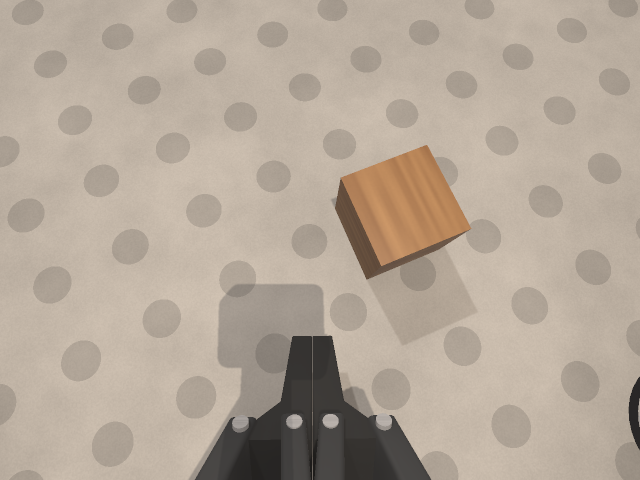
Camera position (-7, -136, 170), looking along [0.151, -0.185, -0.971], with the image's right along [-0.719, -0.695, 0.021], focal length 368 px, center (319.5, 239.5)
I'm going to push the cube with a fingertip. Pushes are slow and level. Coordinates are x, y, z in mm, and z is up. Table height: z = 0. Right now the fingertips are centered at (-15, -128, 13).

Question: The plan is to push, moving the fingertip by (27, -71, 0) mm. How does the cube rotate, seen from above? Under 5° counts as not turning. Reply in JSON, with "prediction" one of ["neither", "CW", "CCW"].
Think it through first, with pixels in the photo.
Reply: The push goes from (312, 359) to (379, 197).
In the photo, it goes mostly up.
The center of mass is at (394, 217). Projected to the push's height, it's at (391, 221).
The push's line passes left of the center of mass.
Pushing up, left of the center of mass, turns it clockwise.
Answer: {"prediction": "CW"}

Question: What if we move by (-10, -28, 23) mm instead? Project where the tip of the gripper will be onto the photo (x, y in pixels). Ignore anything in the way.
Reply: (385, 324)

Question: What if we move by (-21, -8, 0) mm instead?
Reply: (363, 381)

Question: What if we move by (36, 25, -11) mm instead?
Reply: (213, 341)
